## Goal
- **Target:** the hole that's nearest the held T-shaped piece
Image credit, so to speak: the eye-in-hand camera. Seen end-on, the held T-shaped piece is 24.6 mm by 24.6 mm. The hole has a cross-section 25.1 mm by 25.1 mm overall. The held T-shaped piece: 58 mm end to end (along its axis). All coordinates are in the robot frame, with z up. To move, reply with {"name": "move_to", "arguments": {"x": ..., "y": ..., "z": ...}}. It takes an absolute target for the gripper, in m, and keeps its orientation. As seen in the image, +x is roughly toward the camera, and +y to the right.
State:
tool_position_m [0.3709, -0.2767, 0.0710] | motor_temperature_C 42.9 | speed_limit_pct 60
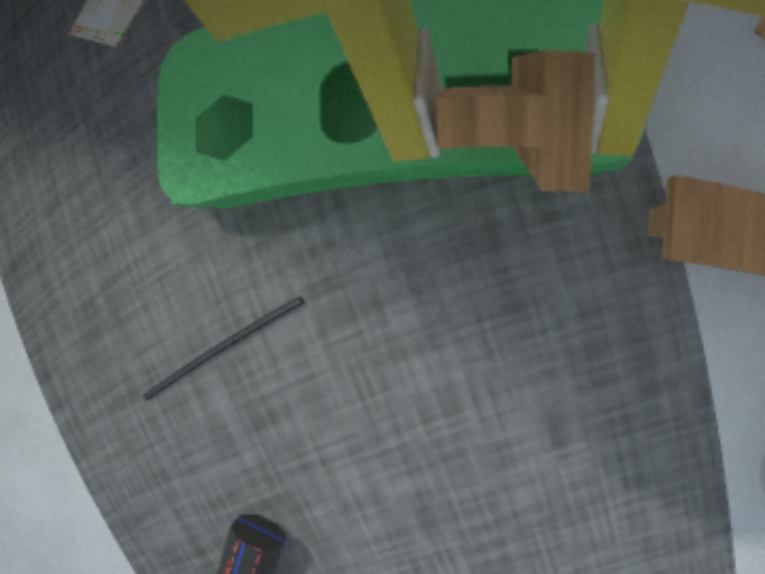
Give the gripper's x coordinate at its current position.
0.3709

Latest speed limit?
60%
